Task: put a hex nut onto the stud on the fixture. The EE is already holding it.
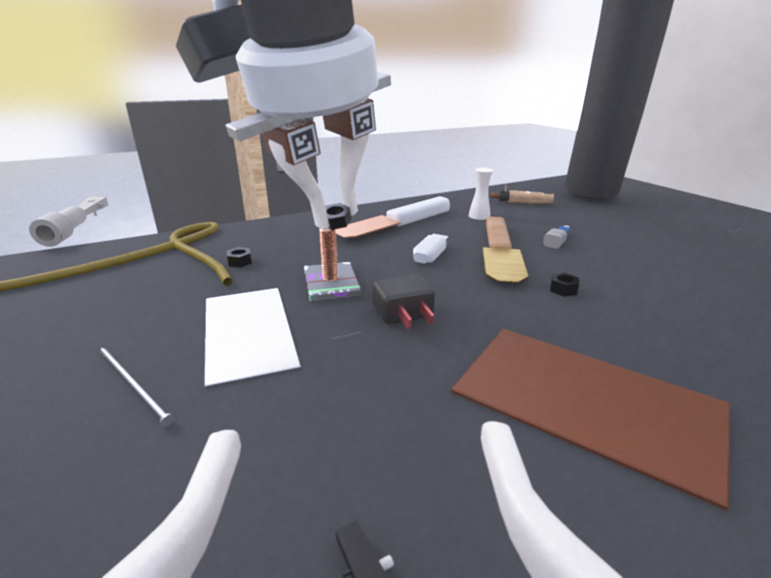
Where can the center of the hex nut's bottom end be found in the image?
[337, 222]
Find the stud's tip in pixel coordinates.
[327, 228]
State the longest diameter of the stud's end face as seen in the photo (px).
16
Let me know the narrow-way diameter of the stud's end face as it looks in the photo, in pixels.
5
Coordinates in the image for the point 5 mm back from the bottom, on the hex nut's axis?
[335, 215]
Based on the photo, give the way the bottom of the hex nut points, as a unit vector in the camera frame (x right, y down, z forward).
[0.08, 0.75, 0.65]
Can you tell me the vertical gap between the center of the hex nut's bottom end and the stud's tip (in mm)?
3
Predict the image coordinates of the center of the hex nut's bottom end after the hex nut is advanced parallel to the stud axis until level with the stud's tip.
[337, 227]
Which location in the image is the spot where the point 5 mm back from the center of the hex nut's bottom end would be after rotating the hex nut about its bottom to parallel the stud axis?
[336, 214]
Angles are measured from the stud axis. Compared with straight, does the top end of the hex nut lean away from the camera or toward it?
toward
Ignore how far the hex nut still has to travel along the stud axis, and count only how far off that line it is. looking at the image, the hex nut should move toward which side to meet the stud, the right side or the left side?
the left side
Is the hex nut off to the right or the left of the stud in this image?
The right
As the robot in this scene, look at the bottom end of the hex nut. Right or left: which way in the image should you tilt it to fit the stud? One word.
left
